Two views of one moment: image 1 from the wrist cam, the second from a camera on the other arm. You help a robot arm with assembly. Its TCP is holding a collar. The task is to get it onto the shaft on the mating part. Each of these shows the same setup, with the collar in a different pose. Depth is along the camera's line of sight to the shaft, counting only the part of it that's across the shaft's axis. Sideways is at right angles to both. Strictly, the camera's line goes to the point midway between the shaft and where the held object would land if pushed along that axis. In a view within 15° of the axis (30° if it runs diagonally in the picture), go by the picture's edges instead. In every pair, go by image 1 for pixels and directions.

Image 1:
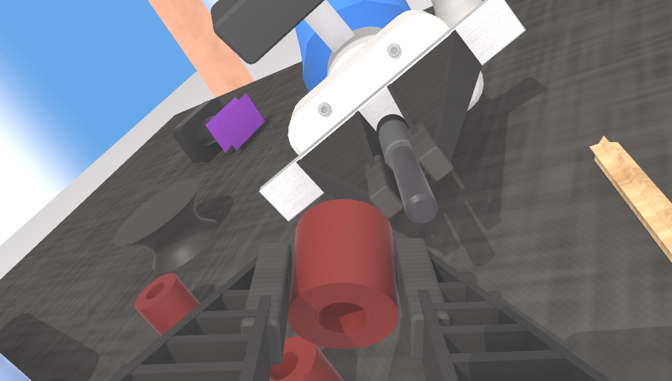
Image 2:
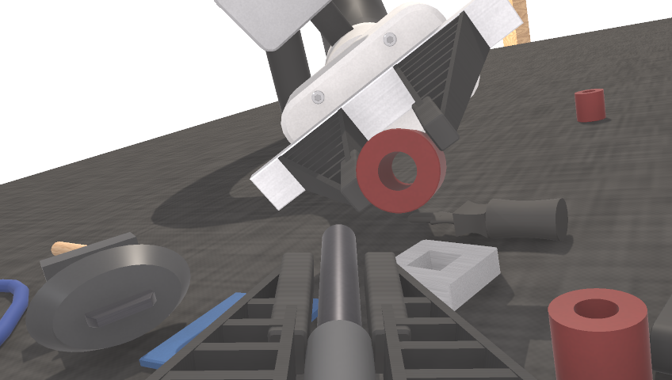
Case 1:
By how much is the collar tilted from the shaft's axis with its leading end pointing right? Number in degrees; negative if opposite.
6
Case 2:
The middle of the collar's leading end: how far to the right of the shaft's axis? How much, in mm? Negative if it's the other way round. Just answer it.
-17.7

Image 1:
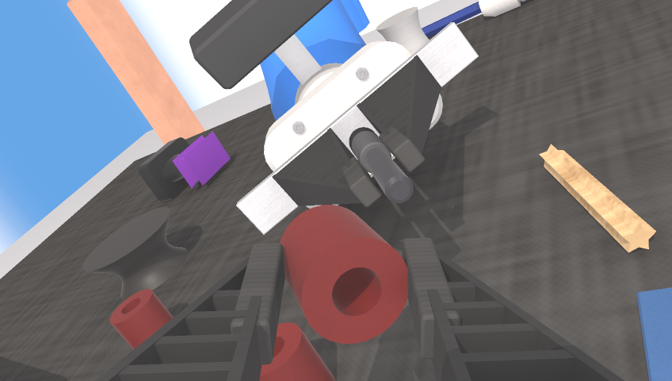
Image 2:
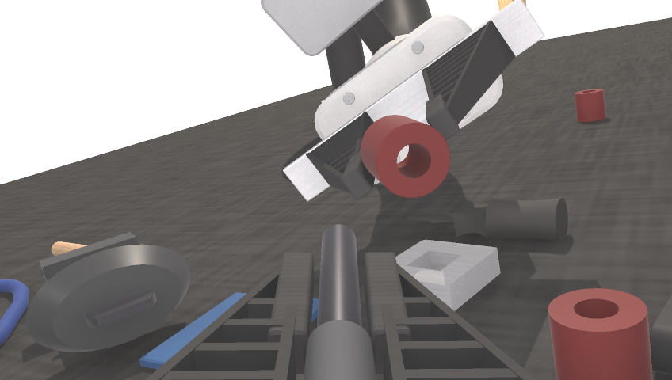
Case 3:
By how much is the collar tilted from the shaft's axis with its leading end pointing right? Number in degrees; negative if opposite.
-11
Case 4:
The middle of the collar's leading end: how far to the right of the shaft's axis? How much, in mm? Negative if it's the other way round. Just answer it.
-21.6

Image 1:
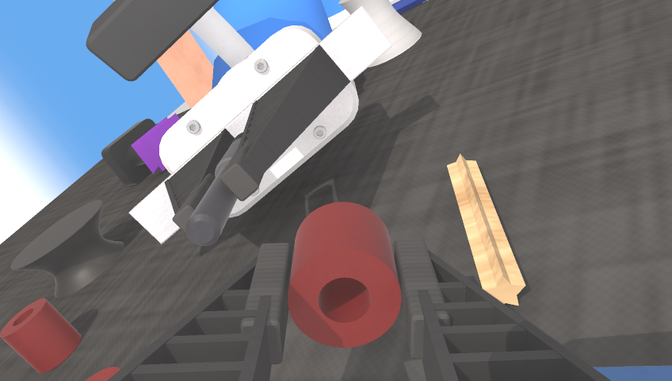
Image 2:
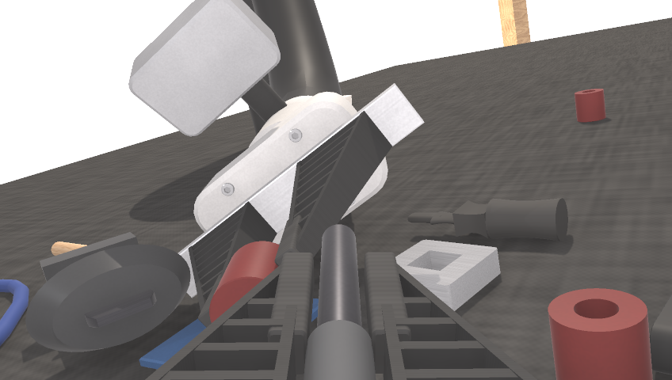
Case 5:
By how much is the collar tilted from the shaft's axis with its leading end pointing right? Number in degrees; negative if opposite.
-1
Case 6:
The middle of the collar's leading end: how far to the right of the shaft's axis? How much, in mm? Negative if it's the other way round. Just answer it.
29.4

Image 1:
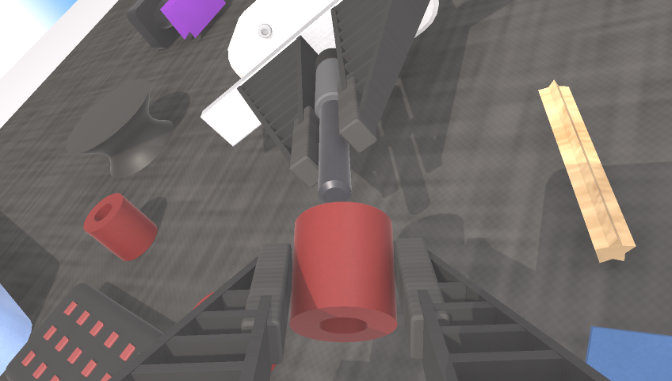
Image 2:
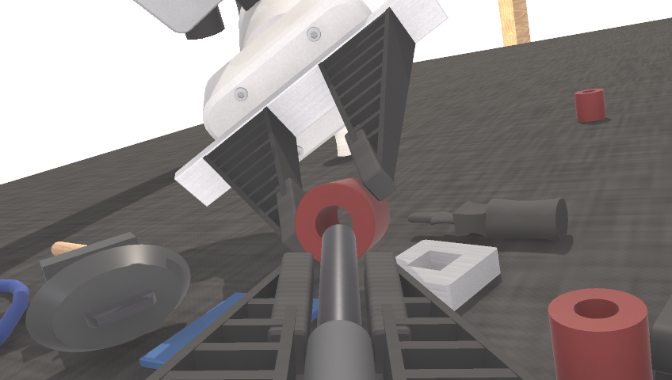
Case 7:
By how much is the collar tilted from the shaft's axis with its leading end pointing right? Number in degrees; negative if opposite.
2
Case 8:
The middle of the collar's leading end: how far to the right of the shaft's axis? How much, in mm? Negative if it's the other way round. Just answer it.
1.7
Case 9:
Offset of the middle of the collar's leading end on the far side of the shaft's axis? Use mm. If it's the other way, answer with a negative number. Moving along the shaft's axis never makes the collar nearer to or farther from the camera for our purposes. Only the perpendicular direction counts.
0.1

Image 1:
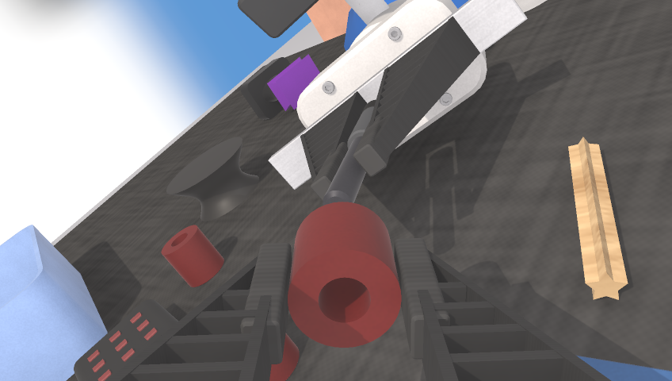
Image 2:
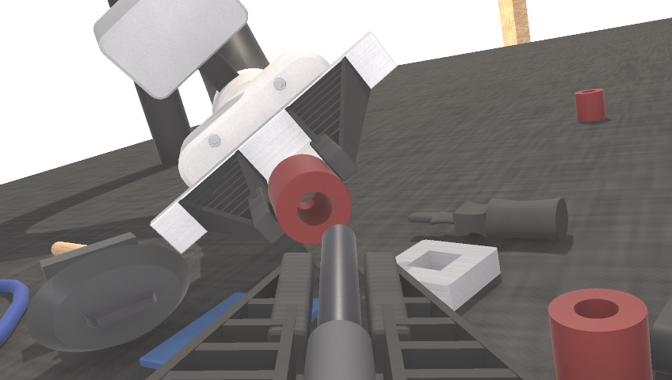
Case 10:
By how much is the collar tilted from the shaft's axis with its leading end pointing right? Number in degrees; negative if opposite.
-10
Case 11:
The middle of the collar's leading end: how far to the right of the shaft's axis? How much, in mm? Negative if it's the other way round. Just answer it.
4.8
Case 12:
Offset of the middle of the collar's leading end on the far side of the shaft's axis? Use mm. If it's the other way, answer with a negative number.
-4.5

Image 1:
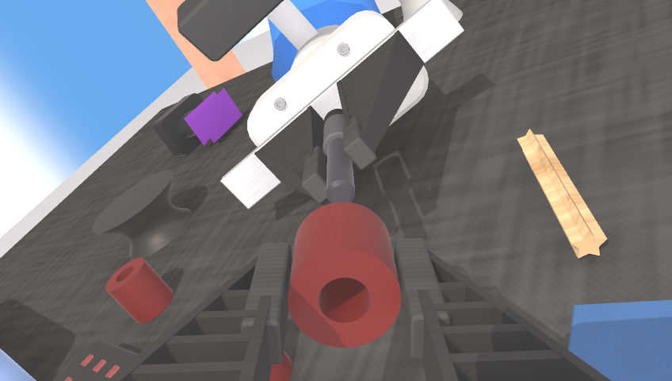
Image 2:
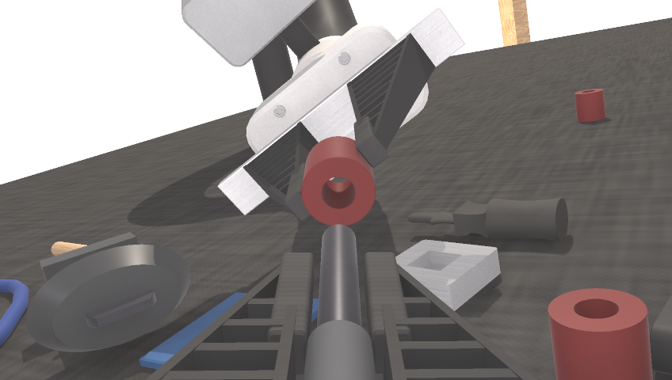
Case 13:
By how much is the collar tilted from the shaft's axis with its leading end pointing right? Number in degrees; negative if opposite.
0
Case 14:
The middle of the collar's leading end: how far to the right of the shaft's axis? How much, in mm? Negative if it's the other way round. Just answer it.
0.0
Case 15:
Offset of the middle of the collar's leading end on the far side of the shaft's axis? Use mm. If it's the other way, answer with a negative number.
0.0
